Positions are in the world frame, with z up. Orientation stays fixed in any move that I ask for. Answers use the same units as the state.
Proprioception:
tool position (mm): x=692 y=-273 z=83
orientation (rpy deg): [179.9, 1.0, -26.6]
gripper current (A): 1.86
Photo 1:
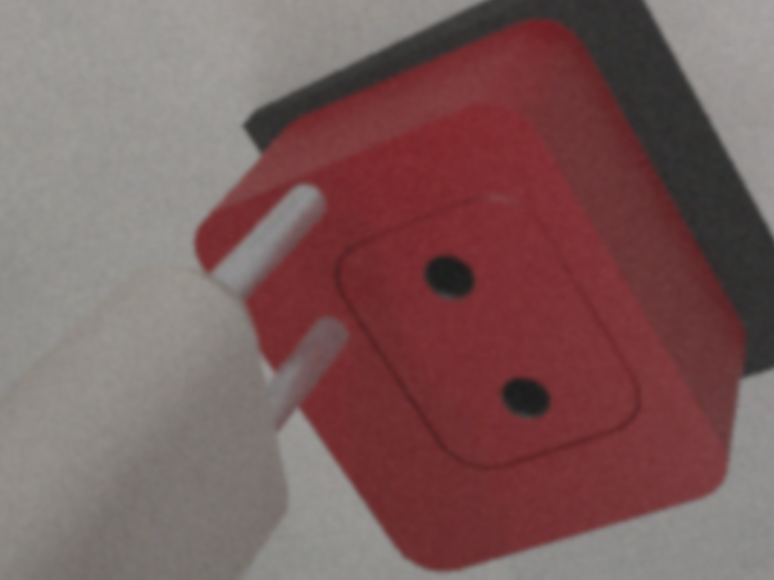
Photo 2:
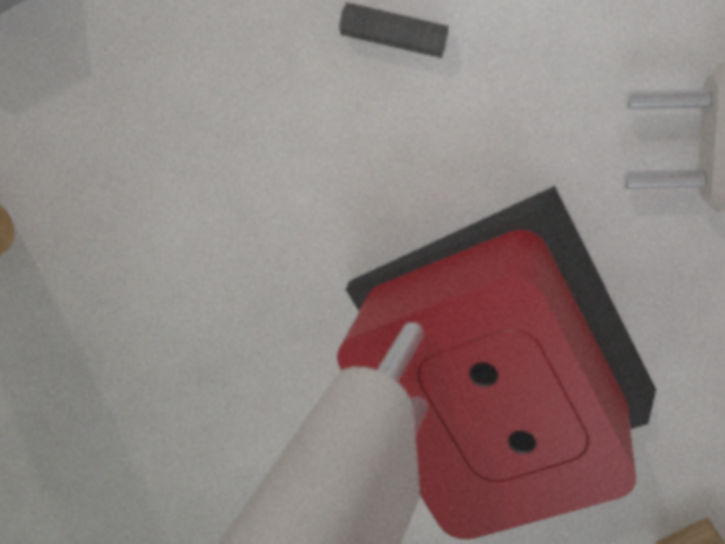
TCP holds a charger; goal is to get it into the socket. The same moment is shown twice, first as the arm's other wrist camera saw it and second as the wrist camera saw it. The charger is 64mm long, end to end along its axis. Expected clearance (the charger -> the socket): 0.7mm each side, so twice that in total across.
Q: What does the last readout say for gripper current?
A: 1.86 A
